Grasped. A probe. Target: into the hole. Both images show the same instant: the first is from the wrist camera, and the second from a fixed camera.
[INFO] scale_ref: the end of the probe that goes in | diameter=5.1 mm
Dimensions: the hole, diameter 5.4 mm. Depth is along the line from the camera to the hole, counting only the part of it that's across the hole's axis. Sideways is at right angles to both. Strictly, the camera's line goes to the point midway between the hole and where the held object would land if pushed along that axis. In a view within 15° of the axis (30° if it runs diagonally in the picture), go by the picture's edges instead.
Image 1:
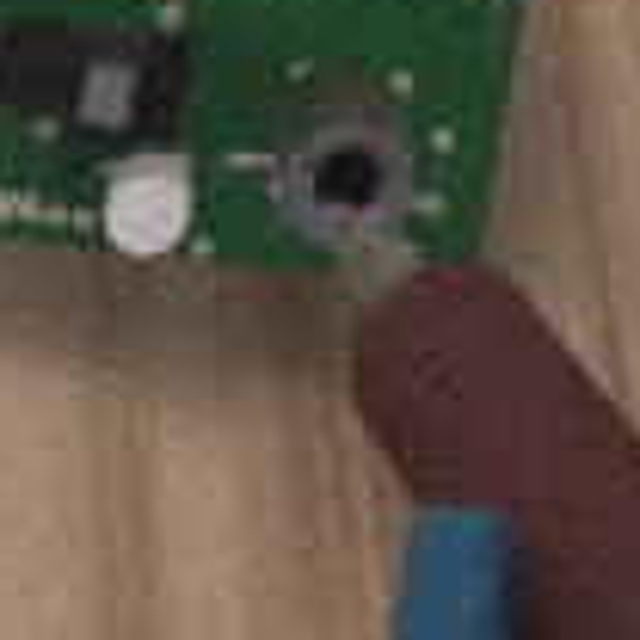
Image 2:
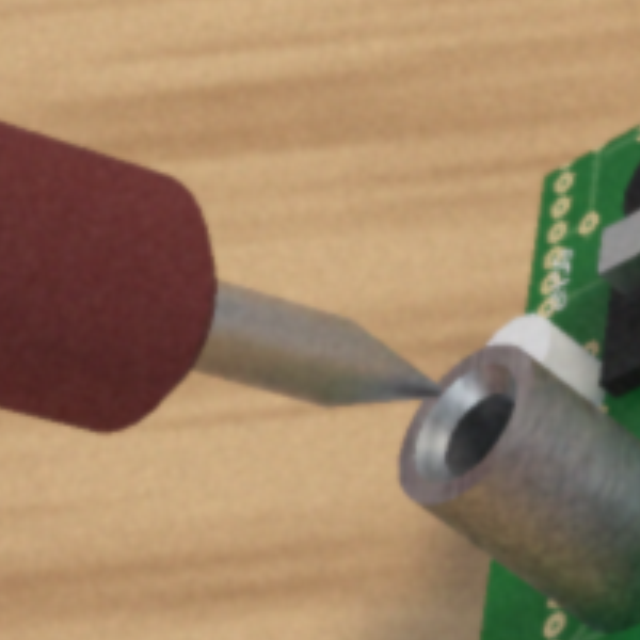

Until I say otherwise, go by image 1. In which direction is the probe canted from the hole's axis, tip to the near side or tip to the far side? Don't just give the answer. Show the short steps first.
Tip at (332, 203)
50 mm back along its center line: (617, 593)
If it were straight, that would be at (362, 548)
The difference has a component of 114.7 px to the far side
At about 16.09 px/mm, that's 114.7 / 16.09 = 7.1 mm
Its tail end leans asin(7.1 / 50) = 8° that way, so its tip points to the near side
Answer: Near side
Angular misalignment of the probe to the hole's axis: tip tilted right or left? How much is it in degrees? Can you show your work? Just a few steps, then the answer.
Tip at (332, 203)
50 mm back along its center line: (617, 593)
If it were straight, that would be at (362, 548)
The difference has a component of 252.6 px right
At about 16.89 px/mm, that's 252.6 / 16.89 = 15.0 mm
Its tail end leans asin(15.0 / 50) = 17° that way, so its tip points left
Answer: 17 degrees left
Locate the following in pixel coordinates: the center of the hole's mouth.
(347, 188)
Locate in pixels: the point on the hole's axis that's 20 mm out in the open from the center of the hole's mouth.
(359, 300)
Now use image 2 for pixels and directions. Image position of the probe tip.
(437, 391)
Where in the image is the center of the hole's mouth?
(465, 423)
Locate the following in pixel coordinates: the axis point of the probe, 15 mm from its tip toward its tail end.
(229, 331)
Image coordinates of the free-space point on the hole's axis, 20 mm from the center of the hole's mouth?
(204, 229)
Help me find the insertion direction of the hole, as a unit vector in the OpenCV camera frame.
[0.66, 0.48, 0.58]
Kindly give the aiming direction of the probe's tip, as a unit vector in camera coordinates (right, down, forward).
[0.70, 0.17, 0.70]
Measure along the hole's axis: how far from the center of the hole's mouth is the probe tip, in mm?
1.9 mm
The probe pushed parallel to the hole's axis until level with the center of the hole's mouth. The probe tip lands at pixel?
(461, 409)
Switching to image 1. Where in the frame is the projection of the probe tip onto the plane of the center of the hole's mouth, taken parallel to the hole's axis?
(331, 193)
